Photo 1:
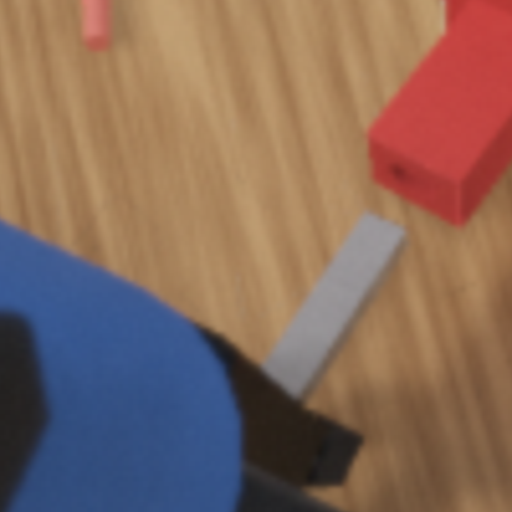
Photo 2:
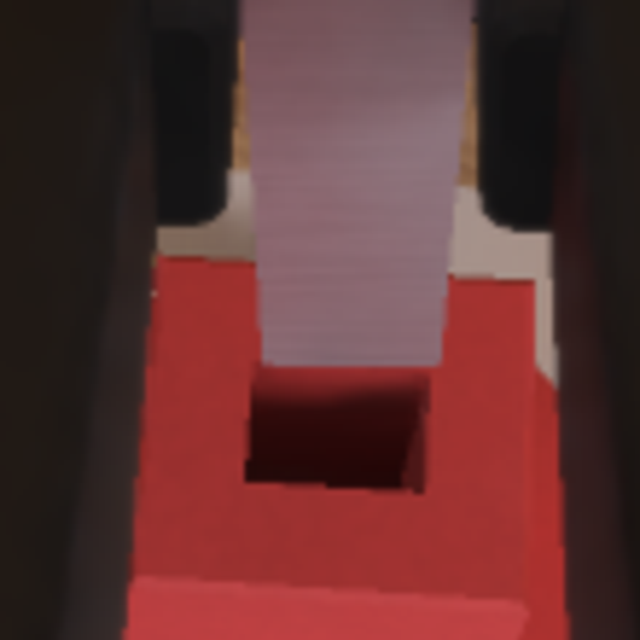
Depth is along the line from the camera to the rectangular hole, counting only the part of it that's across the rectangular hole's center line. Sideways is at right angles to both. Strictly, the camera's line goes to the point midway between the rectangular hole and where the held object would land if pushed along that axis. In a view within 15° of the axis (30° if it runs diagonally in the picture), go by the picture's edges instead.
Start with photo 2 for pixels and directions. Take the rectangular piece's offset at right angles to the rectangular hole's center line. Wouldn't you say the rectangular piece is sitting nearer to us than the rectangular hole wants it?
No

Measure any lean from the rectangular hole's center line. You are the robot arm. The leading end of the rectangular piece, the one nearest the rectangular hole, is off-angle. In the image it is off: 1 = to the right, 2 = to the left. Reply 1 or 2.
1

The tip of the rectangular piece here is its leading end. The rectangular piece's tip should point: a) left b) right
a
